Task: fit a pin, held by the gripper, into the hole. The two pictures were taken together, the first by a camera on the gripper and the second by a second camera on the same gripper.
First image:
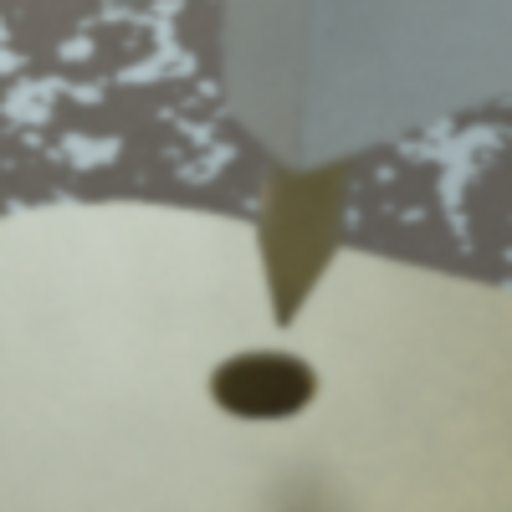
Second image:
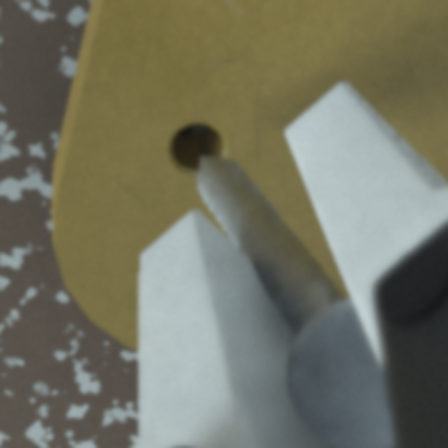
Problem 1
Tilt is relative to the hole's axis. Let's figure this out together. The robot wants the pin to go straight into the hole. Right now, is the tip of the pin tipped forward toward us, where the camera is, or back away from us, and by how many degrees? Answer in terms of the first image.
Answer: Back away from us, 8 degrees.

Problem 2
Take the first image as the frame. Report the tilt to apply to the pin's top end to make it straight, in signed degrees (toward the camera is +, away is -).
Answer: -8°

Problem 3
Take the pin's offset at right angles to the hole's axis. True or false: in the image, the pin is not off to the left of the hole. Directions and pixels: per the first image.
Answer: True

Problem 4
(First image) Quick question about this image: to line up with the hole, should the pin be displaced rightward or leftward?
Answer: It should be displaced leftward.

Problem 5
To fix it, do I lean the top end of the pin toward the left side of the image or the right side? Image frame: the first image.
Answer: Left side

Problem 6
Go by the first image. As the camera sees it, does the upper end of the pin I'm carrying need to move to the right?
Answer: No
